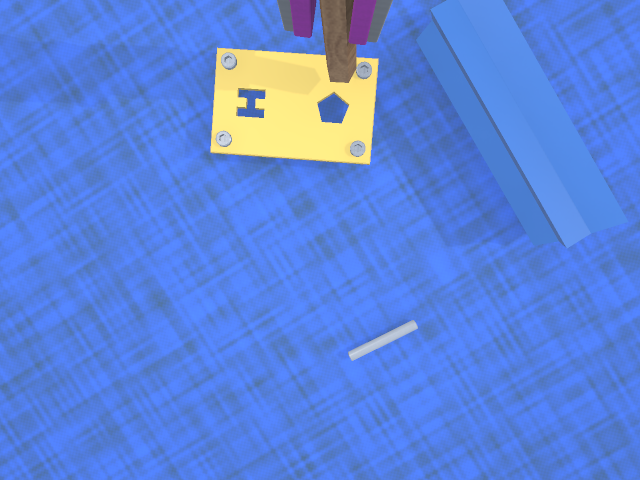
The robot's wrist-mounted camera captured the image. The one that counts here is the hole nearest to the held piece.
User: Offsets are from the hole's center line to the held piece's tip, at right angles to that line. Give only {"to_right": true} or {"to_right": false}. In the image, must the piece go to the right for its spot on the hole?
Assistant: {"to_right": false}

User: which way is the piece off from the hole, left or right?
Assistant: right

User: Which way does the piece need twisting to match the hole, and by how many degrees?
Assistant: Counterclockwise, 3°

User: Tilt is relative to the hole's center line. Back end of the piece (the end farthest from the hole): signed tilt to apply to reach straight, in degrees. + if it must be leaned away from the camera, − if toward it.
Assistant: -16°

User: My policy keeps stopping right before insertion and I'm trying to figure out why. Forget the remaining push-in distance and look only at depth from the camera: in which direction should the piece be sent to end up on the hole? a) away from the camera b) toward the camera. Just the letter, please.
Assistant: b

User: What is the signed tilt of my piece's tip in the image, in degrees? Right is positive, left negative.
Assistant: 6°

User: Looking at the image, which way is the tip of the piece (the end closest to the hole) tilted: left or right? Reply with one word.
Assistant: right
